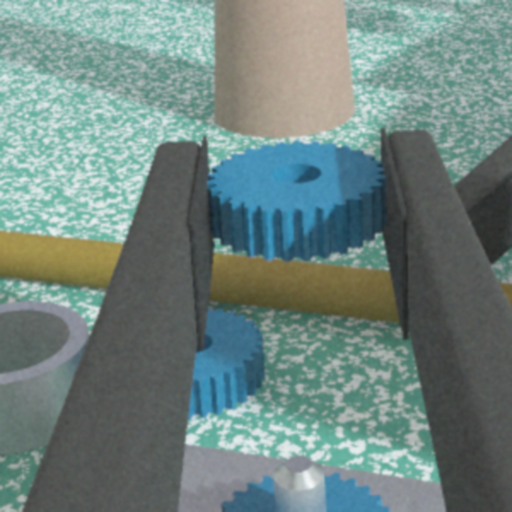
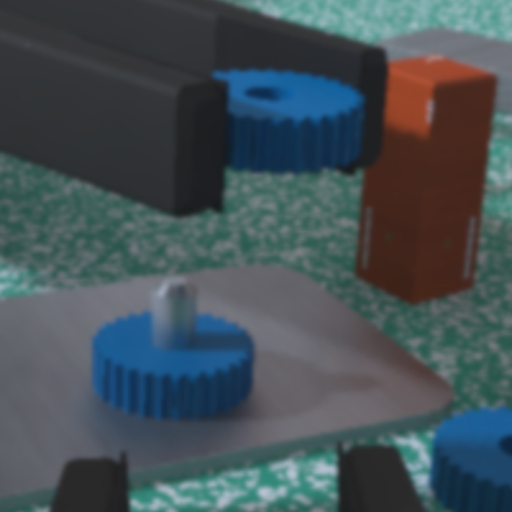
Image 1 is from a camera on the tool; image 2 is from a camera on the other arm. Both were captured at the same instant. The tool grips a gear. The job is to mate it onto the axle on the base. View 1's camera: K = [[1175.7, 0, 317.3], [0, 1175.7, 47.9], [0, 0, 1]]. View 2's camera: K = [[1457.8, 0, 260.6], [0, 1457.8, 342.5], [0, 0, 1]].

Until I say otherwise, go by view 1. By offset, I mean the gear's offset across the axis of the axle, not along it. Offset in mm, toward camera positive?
-18.9 mm
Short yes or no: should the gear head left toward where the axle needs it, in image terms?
Yes
